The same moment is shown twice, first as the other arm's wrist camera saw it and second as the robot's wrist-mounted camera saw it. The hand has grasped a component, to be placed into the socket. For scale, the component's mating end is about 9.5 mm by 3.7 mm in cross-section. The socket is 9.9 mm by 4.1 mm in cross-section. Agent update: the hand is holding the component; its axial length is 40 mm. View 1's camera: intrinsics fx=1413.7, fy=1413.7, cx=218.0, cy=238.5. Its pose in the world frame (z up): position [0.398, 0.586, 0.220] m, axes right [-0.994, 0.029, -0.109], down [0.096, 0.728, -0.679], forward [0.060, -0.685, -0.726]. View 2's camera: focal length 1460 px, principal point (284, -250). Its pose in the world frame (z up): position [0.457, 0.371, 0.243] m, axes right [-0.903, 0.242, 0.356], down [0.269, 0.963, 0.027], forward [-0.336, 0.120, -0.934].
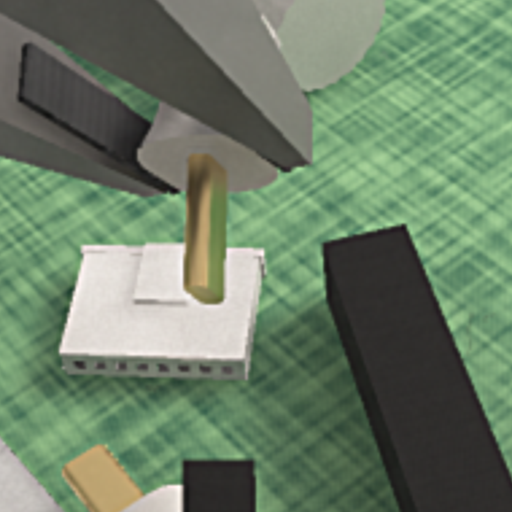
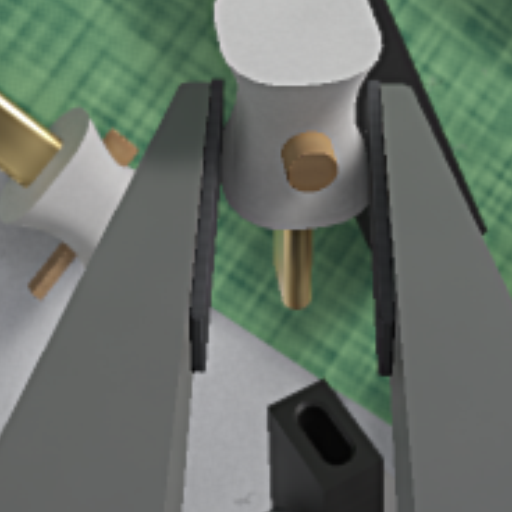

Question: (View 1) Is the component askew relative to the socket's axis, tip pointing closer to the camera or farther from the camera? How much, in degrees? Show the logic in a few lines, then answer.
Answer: Tip at (203, 295)
20 mm back along its center line: (208, 161)
If it were straight, that would be at (204, 161)
The difference has a component of 0.5 px closer to the camera
At about 2.8 px/mm, that's 0.5 / 2.8 = 0.2 mm
Its rear end leans asin(0.2 / 20) = 1° that way, so its tip points farther from the camera
Answer: Farther, 1°

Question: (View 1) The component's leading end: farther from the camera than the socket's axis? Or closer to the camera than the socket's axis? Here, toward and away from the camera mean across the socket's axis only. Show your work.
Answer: View 1: tip at (203, 295), socket at (218, 471)
View 2: tip at (292, 281), socket at (324, 432)
Let g be the gap along the axis, d the offset away from view 1's camera, and s the offset to the right in view 1
s ≈ -2.0 mm
In view 1 it looks 23.9 mm out along the axis: 0.98 g - 0.19 d = 23.9
In view 2 it looks 17.3 mm out along the axis: 0.62 g + 0.67 d + 0.4 s = 17.3
Solving: g = 25.1 mm, d = 3.8 mm
Answer: Farther

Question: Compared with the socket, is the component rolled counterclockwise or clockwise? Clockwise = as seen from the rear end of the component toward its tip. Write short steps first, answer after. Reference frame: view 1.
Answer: Across its tip, its midline runs from (191, 296) to (215, 294)
Matched to the socket, that would run from (190, 294) to (216, 295)
So it's rolled about 20° clockwise
Answer: Clockwise

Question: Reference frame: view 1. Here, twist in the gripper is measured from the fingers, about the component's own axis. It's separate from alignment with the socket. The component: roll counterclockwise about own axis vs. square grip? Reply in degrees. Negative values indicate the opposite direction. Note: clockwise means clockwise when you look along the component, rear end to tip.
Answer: 11

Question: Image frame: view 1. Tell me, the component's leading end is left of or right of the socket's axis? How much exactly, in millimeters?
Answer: Left, 2.0 mm

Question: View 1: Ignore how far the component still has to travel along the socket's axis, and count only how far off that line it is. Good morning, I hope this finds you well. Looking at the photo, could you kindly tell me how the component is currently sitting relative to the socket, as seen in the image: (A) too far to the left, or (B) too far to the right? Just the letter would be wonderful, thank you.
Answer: A

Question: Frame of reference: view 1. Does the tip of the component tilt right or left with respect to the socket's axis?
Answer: Left

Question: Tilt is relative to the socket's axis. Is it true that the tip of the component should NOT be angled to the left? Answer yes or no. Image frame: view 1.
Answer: yes

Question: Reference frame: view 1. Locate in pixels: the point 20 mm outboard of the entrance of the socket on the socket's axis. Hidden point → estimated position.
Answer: (218, 322)

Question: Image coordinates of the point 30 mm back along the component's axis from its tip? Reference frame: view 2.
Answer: (295, 93)

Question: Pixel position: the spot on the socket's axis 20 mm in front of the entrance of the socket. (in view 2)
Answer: (322, 324)

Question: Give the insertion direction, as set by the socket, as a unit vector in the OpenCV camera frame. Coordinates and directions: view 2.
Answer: [0.02, 0.89, 0.45]

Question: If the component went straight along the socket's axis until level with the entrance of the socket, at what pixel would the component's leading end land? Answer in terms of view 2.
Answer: (296, 418)

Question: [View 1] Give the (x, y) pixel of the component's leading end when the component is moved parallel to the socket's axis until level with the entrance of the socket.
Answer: (202, 477)
